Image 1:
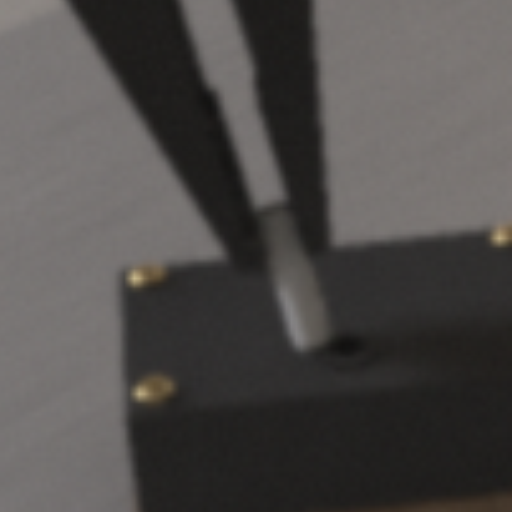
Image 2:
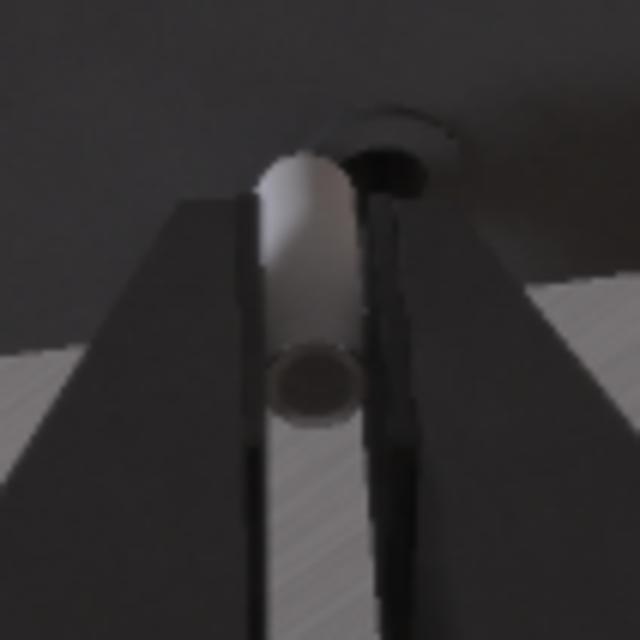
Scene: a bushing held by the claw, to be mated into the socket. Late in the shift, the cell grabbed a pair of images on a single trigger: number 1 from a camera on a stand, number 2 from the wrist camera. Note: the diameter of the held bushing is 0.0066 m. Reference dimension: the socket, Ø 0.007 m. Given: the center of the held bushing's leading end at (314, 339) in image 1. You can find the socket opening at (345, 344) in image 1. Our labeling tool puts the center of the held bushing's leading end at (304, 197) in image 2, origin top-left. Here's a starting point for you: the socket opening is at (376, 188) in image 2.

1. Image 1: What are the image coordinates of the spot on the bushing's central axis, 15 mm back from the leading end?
(288, 260)

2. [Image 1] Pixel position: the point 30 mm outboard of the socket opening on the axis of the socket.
(334, 193)

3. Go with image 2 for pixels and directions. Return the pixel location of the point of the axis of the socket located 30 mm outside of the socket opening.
(492, 498)

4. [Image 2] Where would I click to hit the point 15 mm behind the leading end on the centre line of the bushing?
(311, 307)

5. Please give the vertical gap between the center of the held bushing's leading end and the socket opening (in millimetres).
1

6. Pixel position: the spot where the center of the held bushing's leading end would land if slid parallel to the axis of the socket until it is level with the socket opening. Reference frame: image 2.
(300, 187)

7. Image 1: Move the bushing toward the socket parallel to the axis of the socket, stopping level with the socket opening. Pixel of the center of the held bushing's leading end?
(314, 344)

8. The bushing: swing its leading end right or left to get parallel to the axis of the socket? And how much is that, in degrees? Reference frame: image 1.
12 degrees left

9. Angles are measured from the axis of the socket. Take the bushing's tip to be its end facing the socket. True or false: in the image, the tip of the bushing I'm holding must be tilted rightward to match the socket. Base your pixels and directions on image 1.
False

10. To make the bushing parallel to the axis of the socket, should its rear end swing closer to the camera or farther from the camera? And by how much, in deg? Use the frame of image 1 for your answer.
13 degrees closer

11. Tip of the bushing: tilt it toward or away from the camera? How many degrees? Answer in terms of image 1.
Away, 13°

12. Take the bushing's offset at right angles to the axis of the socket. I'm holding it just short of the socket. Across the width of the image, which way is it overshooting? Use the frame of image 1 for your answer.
To the left.

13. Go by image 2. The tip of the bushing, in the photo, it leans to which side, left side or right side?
right

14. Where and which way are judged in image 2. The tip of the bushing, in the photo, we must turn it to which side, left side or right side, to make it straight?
left
